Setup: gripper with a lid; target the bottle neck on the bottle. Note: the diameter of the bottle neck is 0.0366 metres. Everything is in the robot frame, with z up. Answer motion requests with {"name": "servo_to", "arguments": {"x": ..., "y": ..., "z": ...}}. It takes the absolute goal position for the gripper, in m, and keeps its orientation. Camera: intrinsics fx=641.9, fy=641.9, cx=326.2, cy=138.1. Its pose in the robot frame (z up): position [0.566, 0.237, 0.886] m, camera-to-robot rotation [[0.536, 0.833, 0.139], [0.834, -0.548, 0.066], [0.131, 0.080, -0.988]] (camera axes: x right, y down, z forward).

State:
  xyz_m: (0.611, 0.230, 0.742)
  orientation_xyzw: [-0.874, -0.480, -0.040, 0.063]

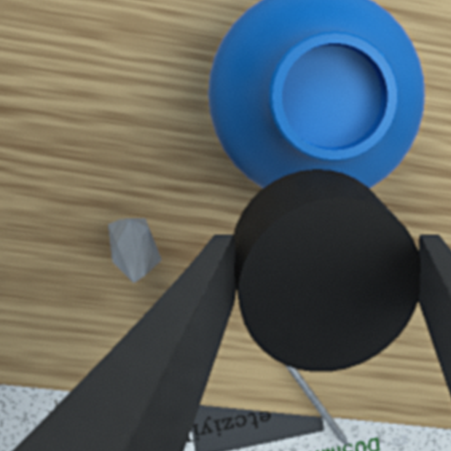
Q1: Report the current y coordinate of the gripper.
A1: 0.230
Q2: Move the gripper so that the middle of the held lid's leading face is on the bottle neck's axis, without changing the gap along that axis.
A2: {"name": "servo_to", "arguments": {"x": 0.584, "y": 0.258, "z": 0.742}}
